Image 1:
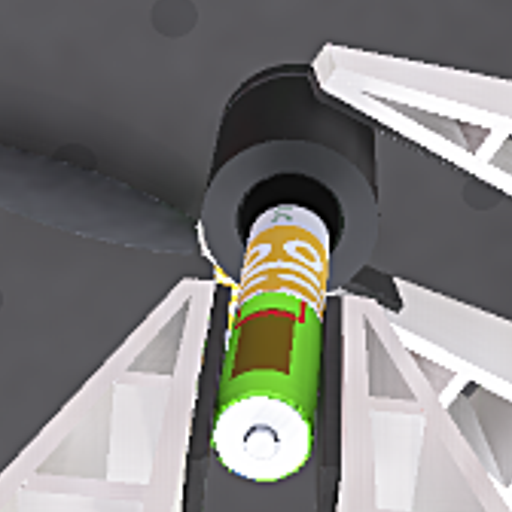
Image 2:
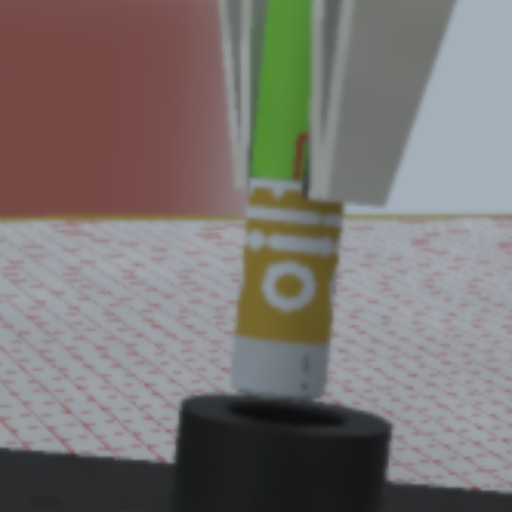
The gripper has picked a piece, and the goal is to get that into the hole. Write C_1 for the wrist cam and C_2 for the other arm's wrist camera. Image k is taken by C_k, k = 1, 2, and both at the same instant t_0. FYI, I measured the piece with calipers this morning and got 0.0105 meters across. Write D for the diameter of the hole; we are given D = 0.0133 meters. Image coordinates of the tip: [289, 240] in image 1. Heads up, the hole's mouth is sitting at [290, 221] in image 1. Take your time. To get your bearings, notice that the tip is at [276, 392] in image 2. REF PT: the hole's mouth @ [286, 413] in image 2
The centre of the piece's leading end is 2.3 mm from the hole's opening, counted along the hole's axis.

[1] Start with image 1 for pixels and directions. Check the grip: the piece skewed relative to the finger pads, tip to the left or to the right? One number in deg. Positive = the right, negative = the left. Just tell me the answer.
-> +2
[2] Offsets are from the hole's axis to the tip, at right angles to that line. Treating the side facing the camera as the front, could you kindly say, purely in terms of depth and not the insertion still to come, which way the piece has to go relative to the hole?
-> Toward the front
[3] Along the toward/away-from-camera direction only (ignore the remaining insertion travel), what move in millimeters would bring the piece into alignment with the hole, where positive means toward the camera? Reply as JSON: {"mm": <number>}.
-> {"mm": 1.6}
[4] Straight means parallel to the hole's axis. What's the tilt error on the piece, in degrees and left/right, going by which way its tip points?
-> 2° right
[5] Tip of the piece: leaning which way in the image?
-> Right
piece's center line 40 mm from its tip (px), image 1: [264, 416]
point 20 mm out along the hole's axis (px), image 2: [307, 233]
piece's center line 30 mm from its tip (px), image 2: [304, 120]
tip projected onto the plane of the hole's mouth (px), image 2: [274, 413]
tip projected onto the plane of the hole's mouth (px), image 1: [290, 232]
